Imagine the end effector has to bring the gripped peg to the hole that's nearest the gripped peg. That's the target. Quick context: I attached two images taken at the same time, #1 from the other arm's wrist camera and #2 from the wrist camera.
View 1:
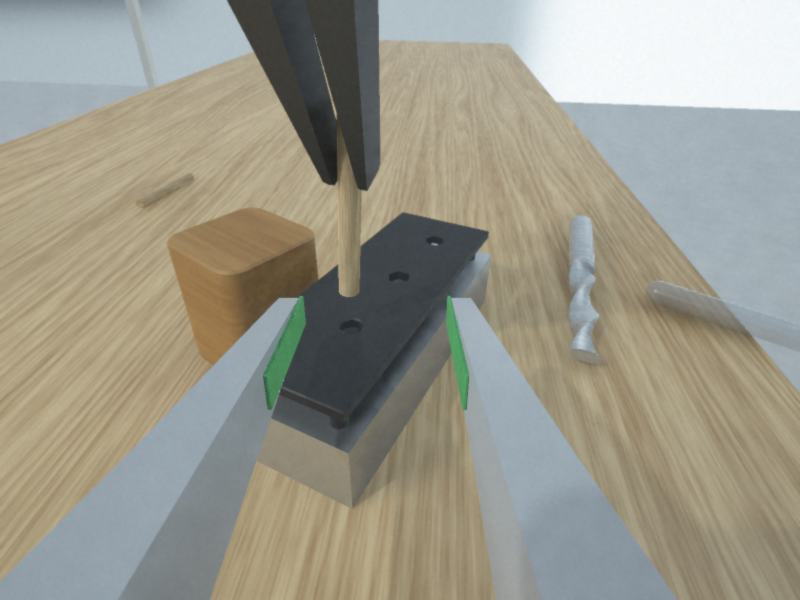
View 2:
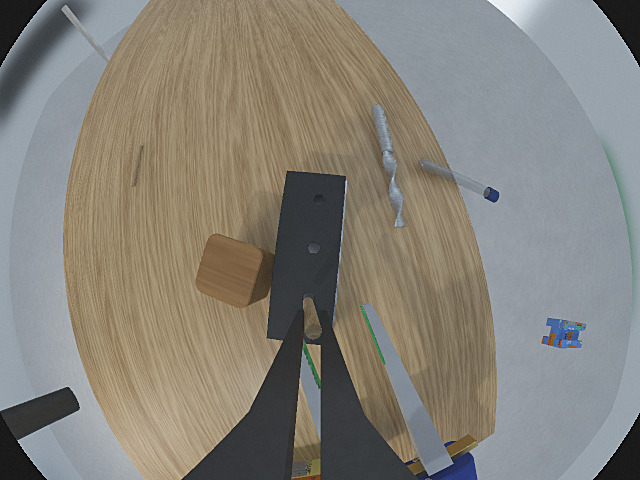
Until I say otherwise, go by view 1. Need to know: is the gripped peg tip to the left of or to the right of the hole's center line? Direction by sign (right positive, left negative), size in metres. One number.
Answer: 0.000

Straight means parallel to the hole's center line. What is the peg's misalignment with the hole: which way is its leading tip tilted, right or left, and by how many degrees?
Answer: Left, 3 degrees

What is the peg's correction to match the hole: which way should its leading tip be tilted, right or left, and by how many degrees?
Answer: Right, 3 degrees

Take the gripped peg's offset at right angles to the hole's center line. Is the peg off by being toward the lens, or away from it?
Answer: Toward the lens, 1 mm.

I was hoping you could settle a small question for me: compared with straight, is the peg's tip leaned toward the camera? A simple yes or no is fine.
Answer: No
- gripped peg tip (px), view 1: (349, 290)
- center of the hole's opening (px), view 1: (351, 325)
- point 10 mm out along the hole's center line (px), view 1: (350, 297)
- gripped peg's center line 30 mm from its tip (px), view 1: (349, 191)
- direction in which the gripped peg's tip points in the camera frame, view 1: [-0.07, 0.77, 0.64]
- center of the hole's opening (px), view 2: (308, 297)
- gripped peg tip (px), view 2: (308, 302)
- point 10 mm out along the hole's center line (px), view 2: (307, 299)
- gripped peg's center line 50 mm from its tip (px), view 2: (313, 330)
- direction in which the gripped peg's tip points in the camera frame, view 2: [-0.09, 0.08, 0.99]
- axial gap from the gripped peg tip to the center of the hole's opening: 0.013 m
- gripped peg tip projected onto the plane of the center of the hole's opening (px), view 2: (309, 299)
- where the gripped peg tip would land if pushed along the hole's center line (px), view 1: (351, 328)

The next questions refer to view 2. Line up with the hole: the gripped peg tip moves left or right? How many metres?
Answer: 0.000 m

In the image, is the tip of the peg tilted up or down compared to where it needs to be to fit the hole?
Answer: up

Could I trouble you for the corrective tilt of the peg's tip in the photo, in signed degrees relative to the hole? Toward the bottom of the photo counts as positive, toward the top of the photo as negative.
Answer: +4°
